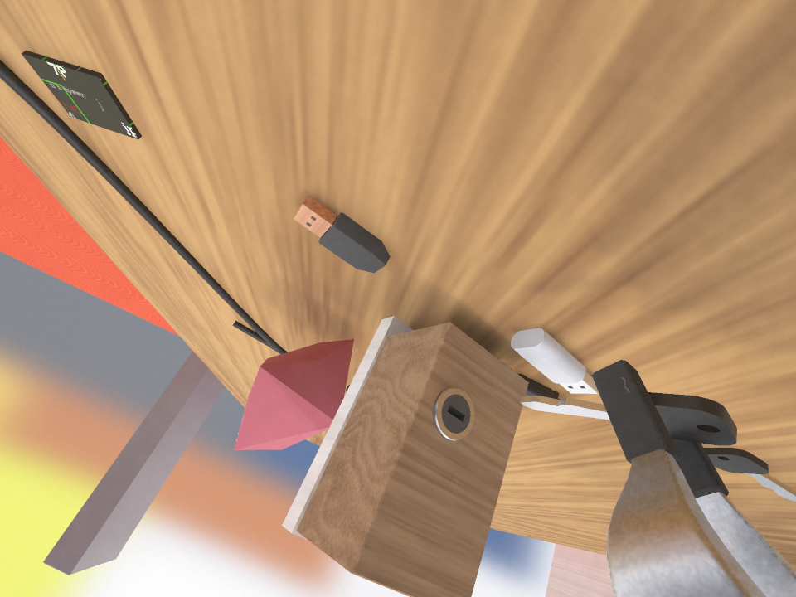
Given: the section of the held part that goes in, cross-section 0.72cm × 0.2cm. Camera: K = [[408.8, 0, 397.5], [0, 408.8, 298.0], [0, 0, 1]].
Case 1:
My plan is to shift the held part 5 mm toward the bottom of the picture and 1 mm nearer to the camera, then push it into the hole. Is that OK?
Not yet. Swing the held part's tail end 5 degrees toward the top of the picture and 8 degrees nearer to the camera, pivoting on its leading end. Then make that move, and push it straight in.
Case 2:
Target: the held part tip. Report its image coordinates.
x=522, y=401
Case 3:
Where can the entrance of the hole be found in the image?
x=456, y=413
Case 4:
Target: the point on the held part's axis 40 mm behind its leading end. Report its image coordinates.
x=680, y=418
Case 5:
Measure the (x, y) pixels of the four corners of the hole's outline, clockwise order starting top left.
x=449, y=405, x=465, y=415, x=462, y=422, x=447, y=411
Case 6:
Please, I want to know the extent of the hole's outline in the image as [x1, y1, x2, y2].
[447, 405, 465, 422]
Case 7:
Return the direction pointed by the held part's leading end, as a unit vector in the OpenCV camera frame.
[-0.65, 0.09, 0.76]
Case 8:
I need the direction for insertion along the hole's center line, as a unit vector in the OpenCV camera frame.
[-0.55, 0.20, 0.81]
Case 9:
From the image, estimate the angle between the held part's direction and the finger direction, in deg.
61 degrees
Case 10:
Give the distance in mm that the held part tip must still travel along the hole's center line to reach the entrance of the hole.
28 mm
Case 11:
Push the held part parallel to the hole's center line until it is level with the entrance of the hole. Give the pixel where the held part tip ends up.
x=459, y=400
